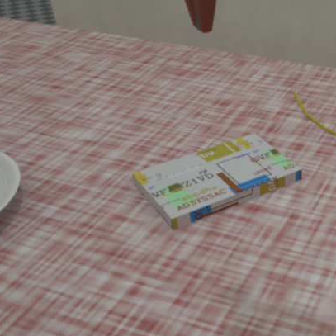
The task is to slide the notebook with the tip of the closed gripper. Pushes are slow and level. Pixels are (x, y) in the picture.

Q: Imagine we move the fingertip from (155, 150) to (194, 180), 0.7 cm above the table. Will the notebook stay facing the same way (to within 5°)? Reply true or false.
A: false
